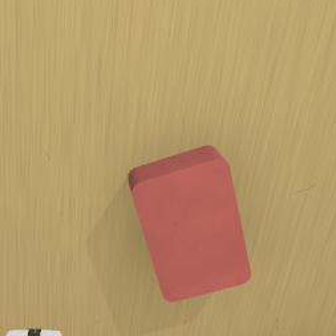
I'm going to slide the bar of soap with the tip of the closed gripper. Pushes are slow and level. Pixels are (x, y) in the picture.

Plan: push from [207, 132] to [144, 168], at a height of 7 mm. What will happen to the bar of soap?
It slides, and turns counterclockwise by about 25° (seen from above).
